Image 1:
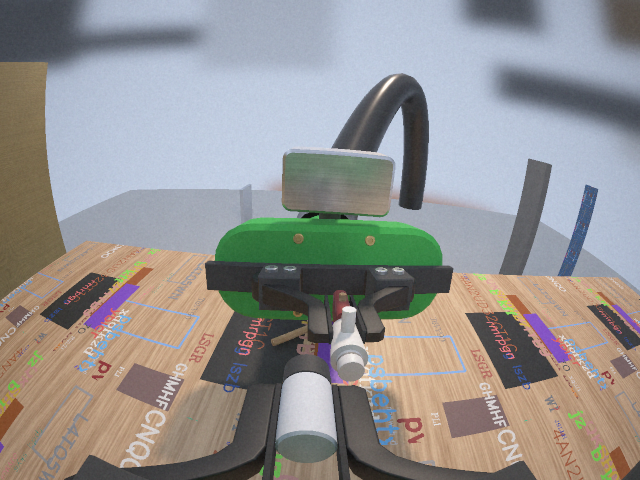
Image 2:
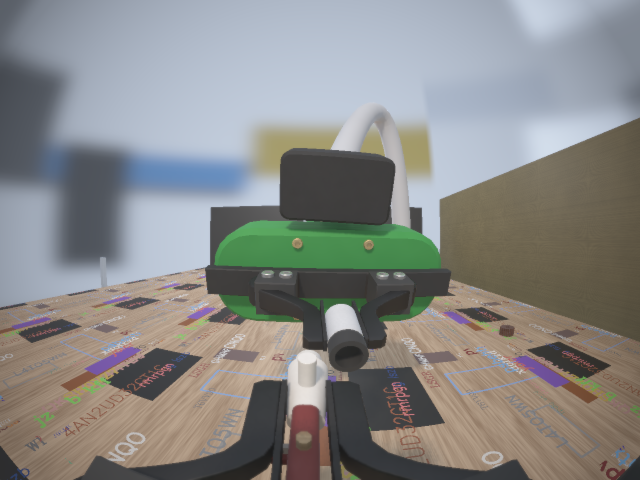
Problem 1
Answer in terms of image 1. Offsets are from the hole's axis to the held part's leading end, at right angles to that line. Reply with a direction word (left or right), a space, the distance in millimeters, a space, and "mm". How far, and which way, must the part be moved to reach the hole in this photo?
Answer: left 11 mm
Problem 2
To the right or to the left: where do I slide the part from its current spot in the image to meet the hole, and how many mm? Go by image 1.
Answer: To the left, 11 mm
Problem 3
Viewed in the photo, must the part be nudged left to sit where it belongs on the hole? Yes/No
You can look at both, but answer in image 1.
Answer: Yes
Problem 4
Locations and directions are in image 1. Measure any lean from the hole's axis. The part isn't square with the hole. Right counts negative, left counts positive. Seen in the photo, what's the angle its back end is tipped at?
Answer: -2°
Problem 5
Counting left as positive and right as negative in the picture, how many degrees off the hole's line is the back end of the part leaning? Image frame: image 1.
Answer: -2°
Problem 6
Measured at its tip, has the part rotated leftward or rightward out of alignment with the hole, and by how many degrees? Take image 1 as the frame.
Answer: Leftward, 2°
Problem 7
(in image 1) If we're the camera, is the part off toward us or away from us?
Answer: away from us
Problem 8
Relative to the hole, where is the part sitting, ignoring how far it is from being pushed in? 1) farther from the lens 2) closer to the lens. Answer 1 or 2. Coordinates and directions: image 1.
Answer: 1
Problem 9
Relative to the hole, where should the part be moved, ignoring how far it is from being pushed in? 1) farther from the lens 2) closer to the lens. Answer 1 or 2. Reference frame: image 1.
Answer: 2
